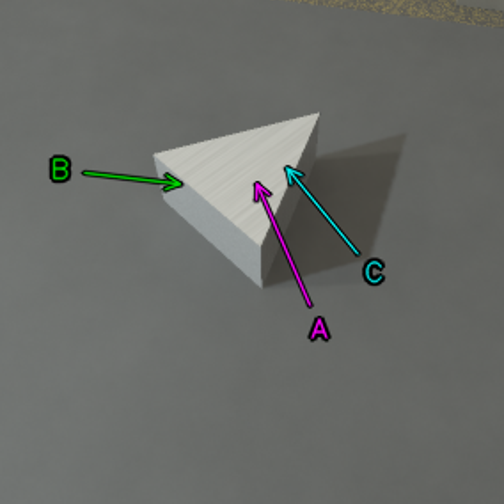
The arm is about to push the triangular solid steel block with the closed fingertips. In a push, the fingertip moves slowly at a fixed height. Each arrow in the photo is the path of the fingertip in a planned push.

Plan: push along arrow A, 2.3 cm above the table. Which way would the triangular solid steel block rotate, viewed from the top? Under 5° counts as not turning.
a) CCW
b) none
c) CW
c
